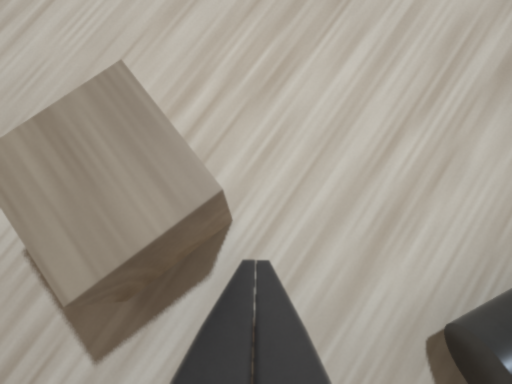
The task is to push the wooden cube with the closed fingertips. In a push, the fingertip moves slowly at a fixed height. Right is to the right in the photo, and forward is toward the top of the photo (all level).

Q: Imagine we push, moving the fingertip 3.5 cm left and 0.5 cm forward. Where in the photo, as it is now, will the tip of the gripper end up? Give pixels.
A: [130, 255]

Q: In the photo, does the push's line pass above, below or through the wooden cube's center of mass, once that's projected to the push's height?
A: Below it

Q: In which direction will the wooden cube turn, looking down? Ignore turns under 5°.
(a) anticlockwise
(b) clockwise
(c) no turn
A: b
